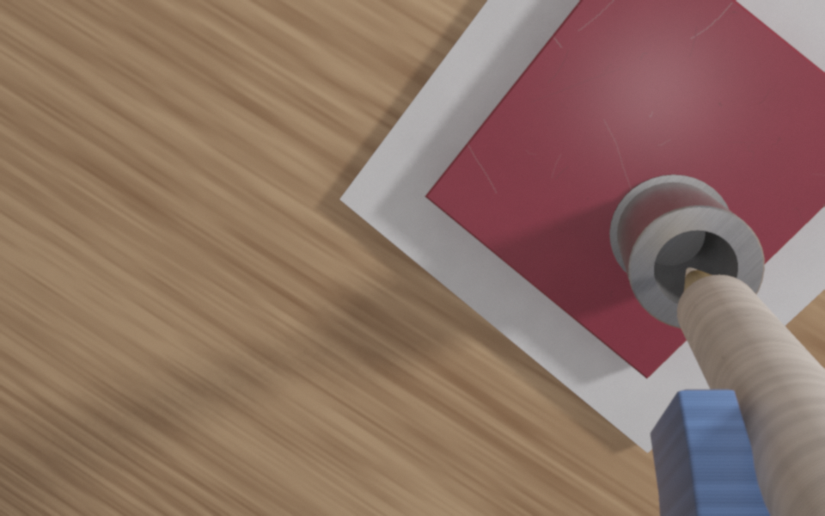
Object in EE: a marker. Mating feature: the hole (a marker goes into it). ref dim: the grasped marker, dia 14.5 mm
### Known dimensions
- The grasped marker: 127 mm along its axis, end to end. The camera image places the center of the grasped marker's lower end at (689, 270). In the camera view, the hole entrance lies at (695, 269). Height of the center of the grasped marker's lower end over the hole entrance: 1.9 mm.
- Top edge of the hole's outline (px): (699, 230)
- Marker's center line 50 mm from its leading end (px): (739, 345)
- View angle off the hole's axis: 17°
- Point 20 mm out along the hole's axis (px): (712, 292)
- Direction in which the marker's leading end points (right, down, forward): [0.21, -0.23, 0.95]
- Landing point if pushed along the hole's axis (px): (688, 268)
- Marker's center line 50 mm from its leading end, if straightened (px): (739, 345)
